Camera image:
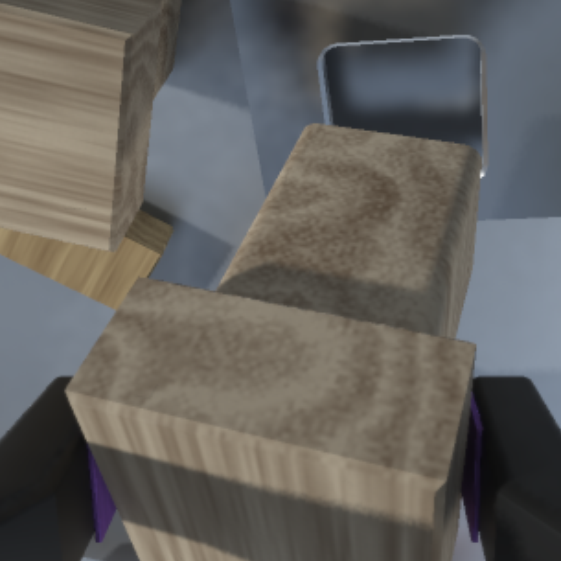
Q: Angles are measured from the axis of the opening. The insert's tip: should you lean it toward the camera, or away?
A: away
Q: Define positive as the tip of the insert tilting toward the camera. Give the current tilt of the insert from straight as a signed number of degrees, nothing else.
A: 10
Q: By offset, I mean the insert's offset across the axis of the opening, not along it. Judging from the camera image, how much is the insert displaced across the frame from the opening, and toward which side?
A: 2 mm toward the left
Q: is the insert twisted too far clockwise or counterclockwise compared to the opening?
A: clockwise
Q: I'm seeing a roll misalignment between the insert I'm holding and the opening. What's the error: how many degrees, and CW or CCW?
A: 5° CW
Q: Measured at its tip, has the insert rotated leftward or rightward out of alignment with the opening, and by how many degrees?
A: Rightward, 12°
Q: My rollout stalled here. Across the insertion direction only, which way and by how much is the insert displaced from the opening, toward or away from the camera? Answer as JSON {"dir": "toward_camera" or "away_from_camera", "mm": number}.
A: {"dir": "away_from_camera", "mm": 2}
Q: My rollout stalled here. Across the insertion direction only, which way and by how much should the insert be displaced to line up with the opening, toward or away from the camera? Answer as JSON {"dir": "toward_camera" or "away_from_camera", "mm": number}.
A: {"dir": "toward_camera", "mm": 2}
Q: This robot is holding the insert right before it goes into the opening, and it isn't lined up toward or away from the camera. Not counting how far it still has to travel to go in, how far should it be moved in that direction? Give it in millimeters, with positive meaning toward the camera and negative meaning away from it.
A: +2 mm
